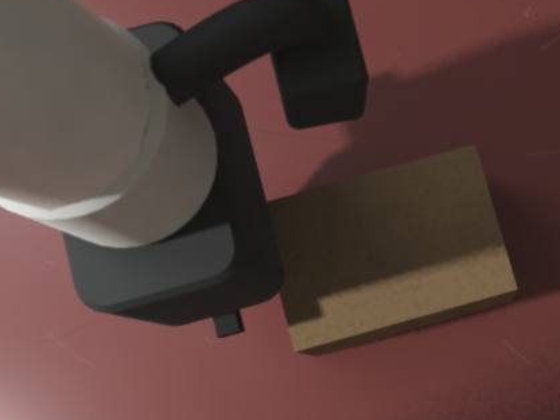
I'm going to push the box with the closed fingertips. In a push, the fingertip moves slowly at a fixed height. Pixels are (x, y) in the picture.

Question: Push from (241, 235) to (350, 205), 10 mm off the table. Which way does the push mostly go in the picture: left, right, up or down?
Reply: right

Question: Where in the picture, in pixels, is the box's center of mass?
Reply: (391, 255)

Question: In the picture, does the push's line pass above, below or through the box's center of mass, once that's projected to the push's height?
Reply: Above it

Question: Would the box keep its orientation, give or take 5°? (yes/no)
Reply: no
